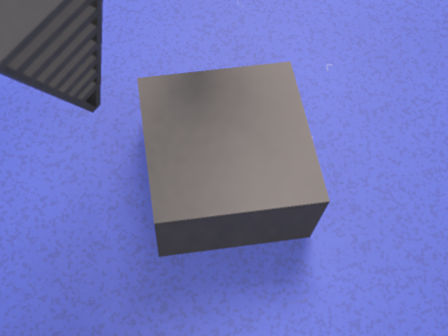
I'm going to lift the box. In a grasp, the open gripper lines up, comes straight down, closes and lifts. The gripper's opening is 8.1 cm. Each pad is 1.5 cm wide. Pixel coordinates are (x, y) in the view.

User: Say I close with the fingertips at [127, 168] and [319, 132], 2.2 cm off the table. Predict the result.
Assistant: It's held firmly, and lifts cleanly.
